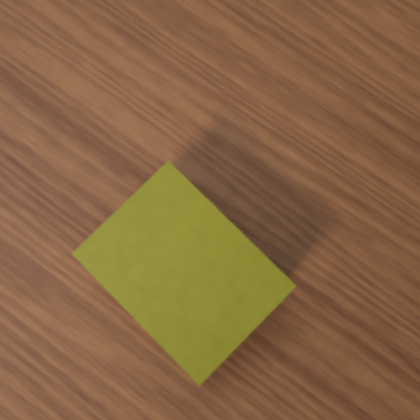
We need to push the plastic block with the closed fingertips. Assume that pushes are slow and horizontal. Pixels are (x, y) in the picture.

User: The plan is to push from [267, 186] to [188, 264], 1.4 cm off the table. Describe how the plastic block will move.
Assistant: It slides along with almost no turn.
